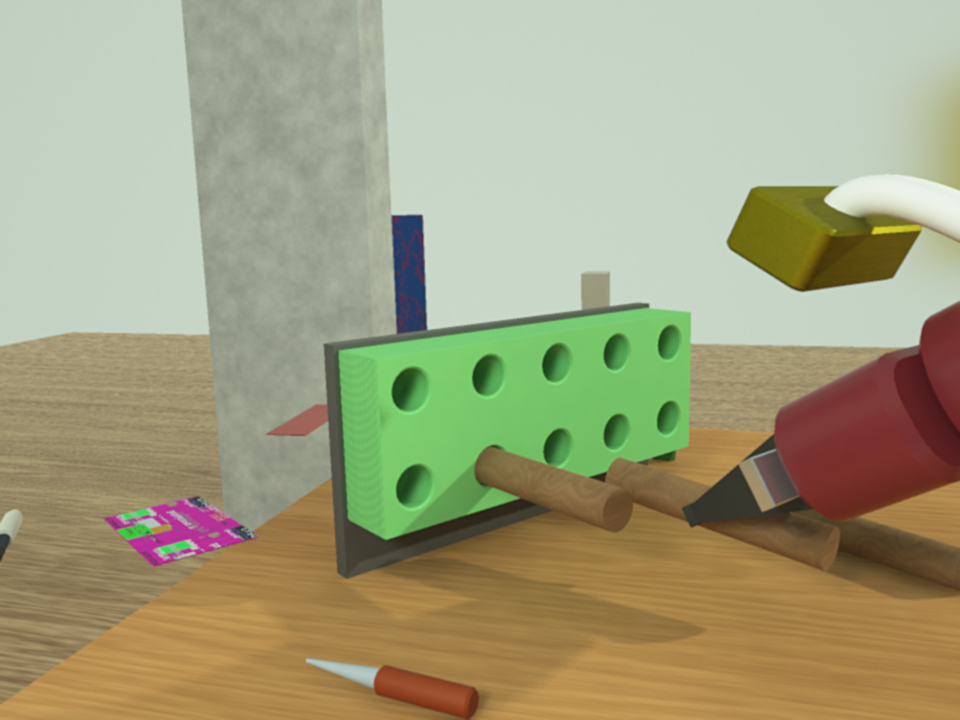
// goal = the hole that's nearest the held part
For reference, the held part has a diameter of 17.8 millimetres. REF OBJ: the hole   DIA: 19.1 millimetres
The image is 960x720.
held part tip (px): (615, 476)
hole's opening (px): (558, 448)
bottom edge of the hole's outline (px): (553, 467)
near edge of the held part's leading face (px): (606, 473)
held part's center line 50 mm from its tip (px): (715, 509)
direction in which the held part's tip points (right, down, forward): [-0.74, -0.20, 0.64]
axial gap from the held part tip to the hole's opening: 38.2 mm
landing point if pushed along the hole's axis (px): (558, 458)
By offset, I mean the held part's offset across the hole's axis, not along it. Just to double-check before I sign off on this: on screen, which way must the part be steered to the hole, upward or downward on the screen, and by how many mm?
Upward, 4.7 mm
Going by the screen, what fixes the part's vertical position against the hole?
Bring it higher
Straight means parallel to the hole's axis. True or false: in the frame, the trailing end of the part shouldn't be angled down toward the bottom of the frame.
True
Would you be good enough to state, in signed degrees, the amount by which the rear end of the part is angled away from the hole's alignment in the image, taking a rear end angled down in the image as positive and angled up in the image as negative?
+2°
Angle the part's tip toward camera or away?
away
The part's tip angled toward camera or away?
toward
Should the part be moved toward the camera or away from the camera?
toward the camera
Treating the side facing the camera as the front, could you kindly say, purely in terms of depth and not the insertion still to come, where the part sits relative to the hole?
Behind it
